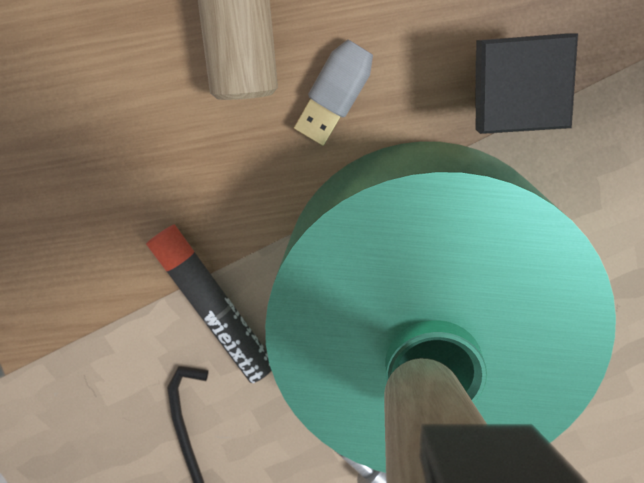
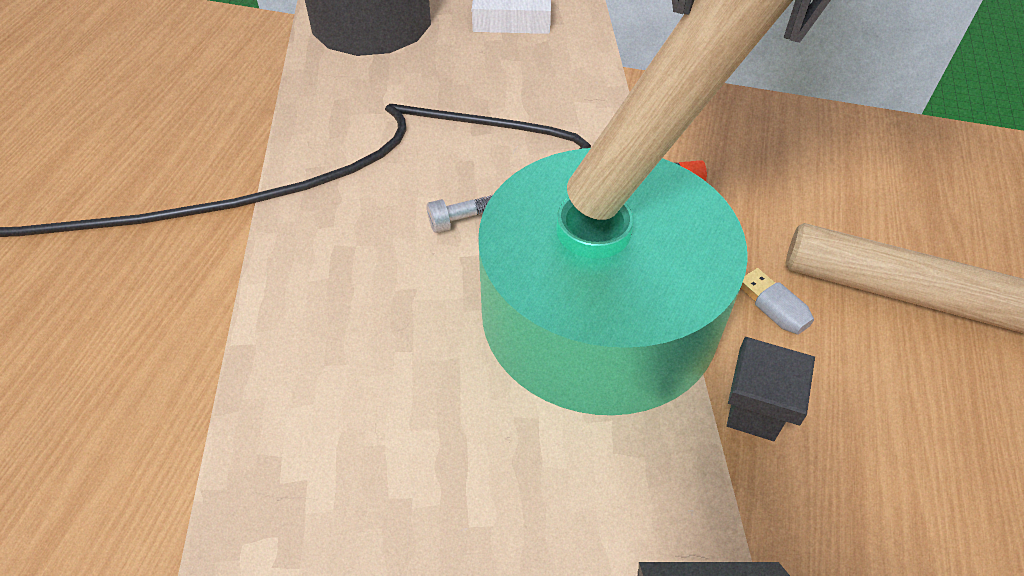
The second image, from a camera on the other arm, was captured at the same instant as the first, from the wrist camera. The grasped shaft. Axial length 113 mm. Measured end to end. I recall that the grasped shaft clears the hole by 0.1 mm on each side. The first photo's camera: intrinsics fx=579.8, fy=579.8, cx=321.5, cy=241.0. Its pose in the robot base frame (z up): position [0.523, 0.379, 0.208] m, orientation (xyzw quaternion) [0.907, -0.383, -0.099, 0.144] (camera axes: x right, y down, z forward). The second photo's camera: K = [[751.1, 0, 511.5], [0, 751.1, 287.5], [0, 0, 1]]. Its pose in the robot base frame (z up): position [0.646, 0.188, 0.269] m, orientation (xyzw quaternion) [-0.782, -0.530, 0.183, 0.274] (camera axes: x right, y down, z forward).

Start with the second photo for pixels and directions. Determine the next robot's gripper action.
Tilt the grasped shaft's back end 21 degrees left and 4 degrees to the far side, pivoting on its leading end. Shift the grasped shaft 3 mm right and 5 mm to the near side. Then guide it straight in.
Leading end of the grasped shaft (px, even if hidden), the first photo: (422, 396)
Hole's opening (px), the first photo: (436, 376)
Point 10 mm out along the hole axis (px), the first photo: (440, 396)
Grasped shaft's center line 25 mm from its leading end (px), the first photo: (429, 418)
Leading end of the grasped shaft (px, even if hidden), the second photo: (591, 198)
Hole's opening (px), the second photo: (595, 216)
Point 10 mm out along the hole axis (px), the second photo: (597, 198)
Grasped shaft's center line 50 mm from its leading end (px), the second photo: (656, 112)
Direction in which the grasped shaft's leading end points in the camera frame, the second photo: [-0.36, 0.48, 0.80]
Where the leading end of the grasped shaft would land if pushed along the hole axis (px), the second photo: (590, 206)
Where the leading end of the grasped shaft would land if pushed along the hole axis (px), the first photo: (421, 387)
